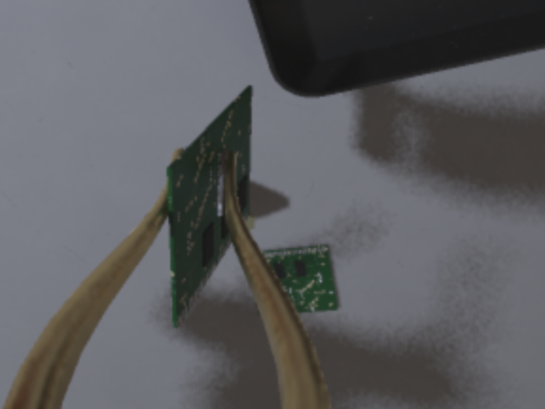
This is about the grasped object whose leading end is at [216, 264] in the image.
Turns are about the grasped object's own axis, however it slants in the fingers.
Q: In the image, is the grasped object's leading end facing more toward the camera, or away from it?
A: Away
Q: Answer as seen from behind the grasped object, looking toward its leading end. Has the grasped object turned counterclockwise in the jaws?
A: No
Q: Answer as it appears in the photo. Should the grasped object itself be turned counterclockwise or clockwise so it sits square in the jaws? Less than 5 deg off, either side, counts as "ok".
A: Counterclockwise
